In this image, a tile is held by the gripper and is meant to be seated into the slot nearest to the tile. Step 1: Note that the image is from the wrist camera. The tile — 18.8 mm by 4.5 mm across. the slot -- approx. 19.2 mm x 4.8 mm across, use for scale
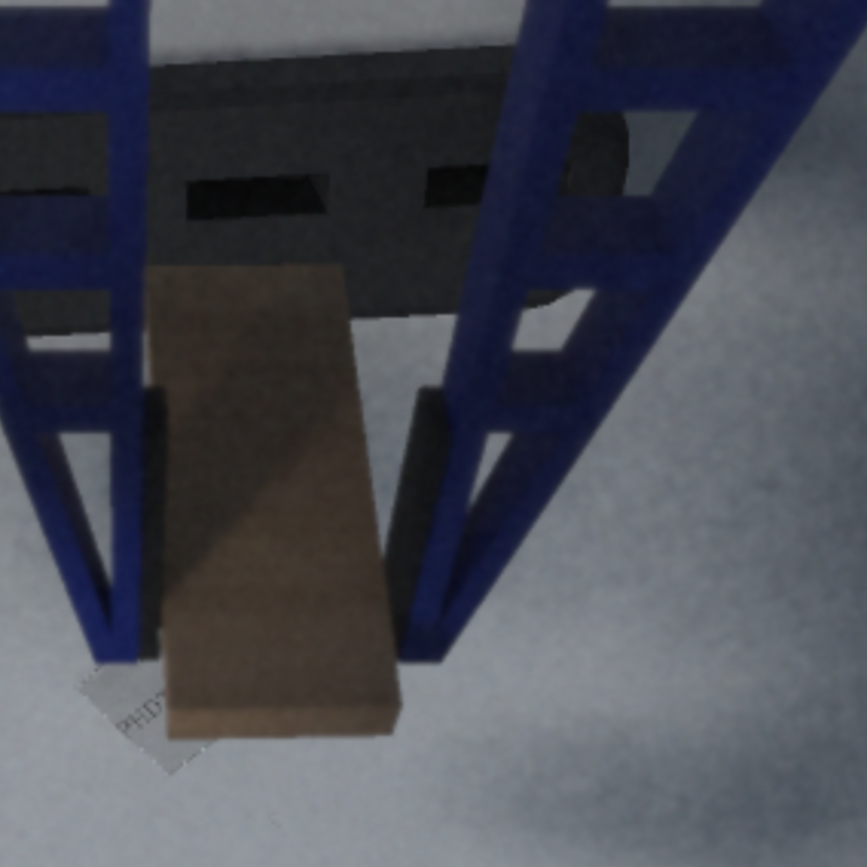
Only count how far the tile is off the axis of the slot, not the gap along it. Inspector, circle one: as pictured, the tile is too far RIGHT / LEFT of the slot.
Left
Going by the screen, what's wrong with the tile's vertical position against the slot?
It's high
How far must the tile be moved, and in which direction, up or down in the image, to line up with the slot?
6 mm down
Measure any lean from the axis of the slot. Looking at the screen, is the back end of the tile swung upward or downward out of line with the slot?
downward
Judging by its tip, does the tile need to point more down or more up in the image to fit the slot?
down
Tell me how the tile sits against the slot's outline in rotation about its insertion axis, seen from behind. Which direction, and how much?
Clockwise, 3 degrees
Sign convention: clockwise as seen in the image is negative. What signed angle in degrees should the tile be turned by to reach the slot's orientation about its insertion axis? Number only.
3
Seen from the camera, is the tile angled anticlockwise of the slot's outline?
No
